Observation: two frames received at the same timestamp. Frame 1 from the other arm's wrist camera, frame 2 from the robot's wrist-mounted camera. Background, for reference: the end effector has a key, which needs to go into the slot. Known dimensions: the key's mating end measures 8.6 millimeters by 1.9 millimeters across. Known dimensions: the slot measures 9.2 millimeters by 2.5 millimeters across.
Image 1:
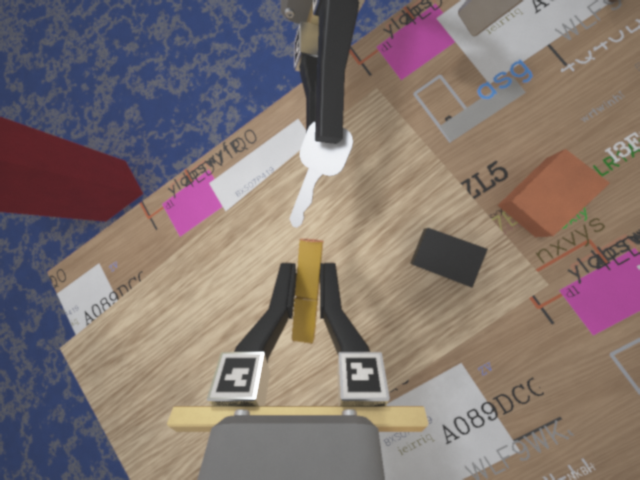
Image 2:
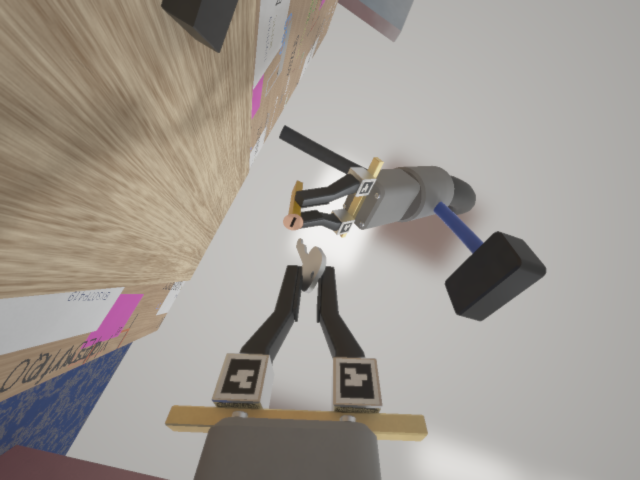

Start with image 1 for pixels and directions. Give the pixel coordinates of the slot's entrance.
[311, 240]
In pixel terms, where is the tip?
[295, 226]
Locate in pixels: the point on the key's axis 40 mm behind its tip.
[323, 155]
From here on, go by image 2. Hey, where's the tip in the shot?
[298, 240]
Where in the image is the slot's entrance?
[293, 222]
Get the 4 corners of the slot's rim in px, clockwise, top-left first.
[293, 216], [296, 218], [292, 227], [289, 226]
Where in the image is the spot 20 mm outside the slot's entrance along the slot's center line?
[290, 238]
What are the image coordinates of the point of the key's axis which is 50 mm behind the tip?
[314, 274]
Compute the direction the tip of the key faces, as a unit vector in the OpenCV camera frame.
[-0.26, -0.35, 0.90]
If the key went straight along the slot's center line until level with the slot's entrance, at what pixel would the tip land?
[299, 234]
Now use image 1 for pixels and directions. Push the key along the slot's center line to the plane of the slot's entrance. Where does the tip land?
[294, 240]
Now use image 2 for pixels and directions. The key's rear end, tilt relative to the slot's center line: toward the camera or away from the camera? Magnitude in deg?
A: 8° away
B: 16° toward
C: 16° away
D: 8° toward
B
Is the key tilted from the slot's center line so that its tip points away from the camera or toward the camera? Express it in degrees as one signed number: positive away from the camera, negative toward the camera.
16
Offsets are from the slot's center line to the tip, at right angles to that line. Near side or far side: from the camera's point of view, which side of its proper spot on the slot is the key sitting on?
Far side
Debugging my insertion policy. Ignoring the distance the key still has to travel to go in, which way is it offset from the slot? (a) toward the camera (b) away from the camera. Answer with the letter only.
b
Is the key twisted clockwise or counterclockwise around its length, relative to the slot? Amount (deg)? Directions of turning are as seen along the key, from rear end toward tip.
Clockwise, 6°
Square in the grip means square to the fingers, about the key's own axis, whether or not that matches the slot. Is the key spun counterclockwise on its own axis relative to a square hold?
No
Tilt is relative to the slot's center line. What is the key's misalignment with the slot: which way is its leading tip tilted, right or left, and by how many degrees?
Left, 11 degrees
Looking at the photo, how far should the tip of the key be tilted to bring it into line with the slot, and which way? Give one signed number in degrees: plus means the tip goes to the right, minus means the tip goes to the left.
11°
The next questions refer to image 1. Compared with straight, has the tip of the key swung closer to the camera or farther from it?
farther
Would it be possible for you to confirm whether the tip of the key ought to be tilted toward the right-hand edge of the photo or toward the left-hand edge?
It ought to be tilted toward the right-hand edge.
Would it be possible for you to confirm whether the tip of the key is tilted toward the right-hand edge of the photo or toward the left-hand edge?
It is tilted toward the left-hand edge.
